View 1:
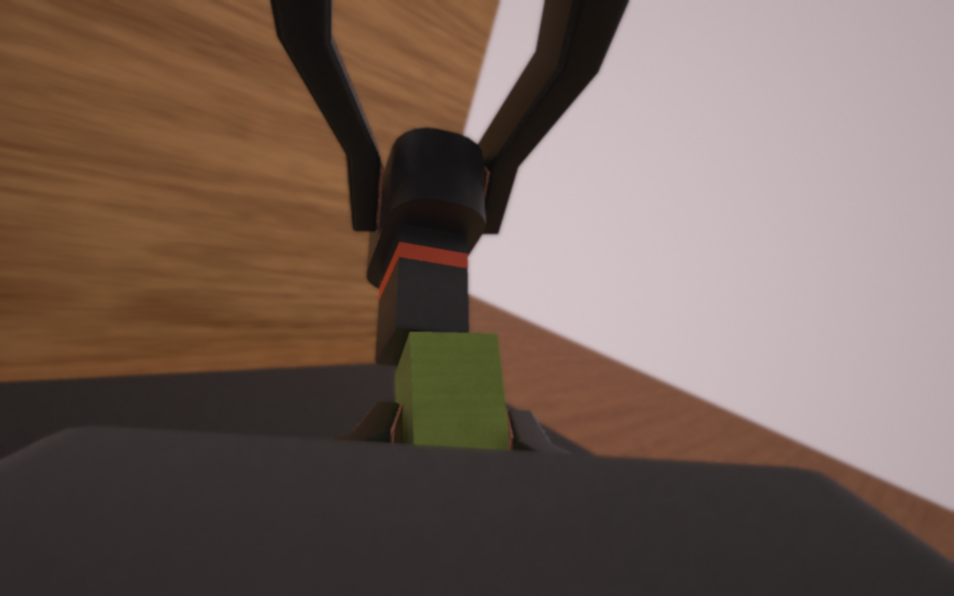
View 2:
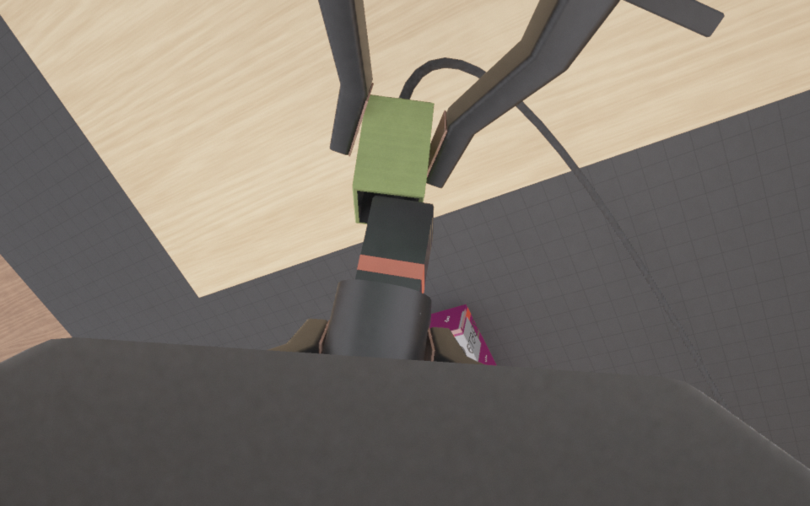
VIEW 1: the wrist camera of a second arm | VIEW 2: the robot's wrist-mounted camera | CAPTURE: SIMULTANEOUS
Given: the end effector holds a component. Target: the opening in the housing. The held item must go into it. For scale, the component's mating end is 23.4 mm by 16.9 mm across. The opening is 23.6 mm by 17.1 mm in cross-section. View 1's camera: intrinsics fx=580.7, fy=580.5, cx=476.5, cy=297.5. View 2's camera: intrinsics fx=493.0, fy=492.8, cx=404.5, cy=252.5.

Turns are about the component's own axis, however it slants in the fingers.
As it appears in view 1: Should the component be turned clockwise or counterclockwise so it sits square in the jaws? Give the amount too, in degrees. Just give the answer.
Counterclockwise, 6 degrees
